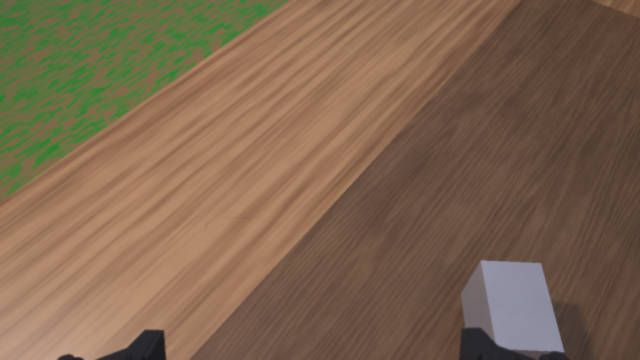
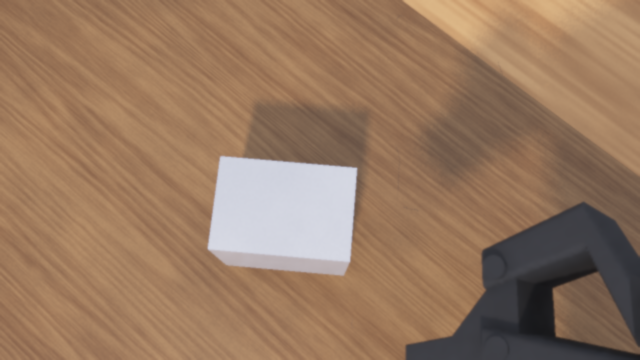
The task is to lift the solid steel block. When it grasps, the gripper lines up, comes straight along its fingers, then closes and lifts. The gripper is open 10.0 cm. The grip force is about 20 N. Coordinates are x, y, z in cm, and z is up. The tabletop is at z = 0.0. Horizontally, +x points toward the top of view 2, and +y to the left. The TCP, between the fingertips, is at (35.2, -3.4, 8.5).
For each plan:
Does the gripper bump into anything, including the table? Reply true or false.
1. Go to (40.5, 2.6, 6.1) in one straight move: false
